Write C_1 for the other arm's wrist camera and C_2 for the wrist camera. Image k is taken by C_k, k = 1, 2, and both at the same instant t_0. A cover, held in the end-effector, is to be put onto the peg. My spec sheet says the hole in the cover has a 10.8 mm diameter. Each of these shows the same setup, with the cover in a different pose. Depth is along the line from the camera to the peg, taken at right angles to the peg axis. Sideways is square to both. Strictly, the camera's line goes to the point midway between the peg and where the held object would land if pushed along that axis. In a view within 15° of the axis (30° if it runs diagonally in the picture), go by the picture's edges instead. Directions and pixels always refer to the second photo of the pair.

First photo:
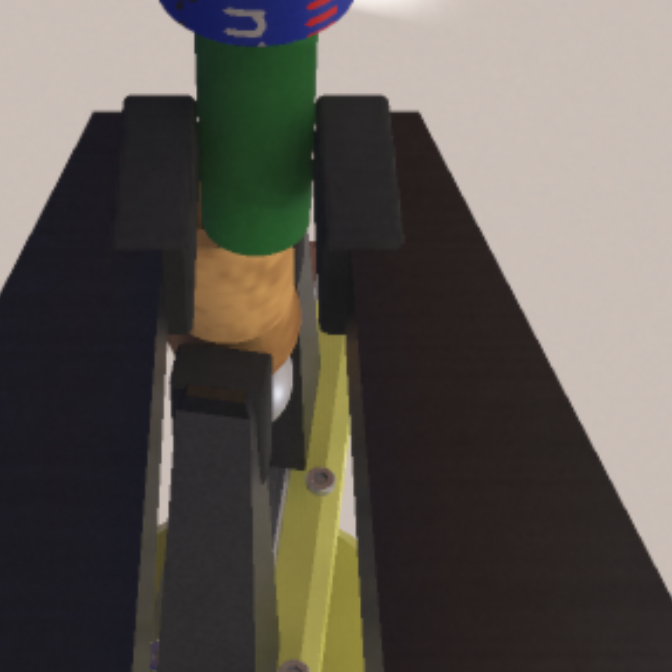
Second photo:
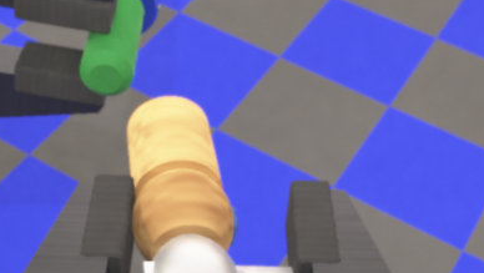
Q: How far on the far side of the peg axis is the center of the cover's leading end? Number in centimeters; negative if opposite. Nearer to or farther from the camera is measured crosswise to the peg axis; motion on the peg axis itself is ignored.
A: 0.4

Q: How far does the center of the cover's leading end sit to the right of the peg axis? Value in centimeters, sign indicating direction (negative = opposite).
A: 1.3
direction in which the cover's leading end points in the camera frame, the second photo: [-0.13, -0.68, 0.72]

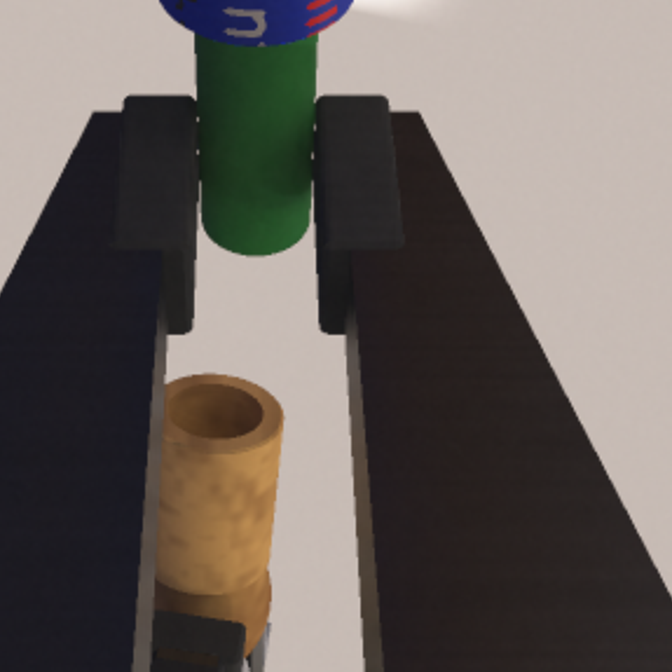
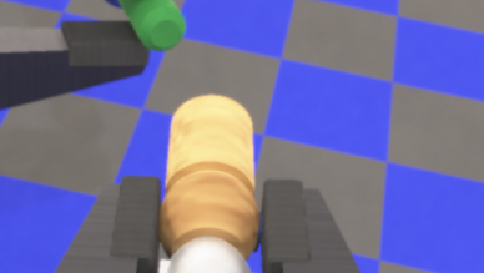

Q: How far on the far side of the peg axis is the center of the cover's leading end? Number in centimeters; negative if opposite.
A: 0.4

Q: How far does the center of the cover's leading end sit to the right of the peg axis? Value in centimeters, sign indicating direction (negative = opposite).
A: -0.2
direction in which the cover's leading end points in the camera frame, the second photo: [0.02, -0.70, 0.71]

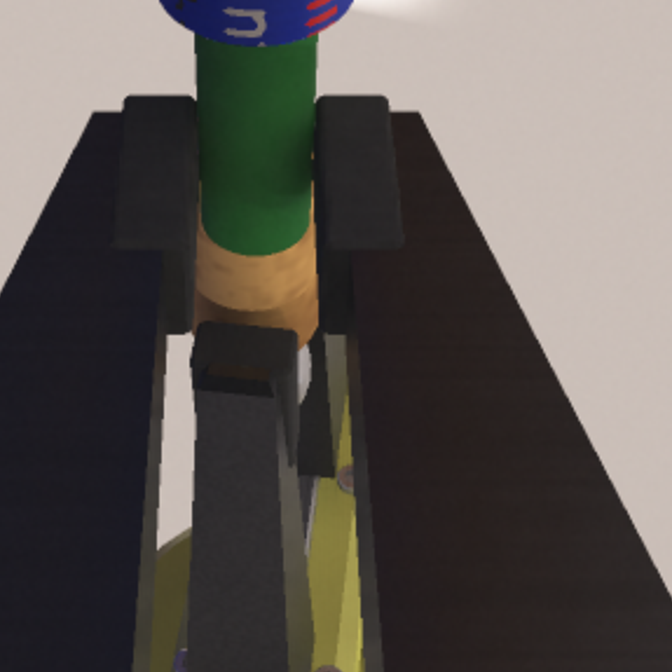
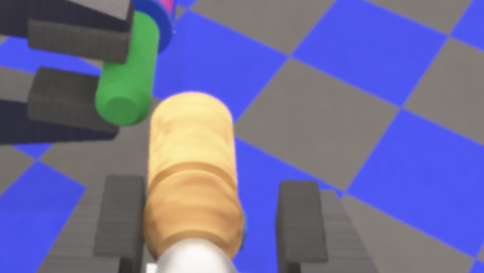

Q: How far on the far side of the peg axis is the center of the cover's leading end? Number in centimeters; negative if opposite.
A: 0.1

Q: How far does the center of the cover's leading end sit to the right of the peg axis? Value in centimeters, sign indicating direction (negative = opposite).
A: 1.3
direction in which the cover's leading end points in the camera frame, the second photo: [-0.02, -0.72, 0.69]
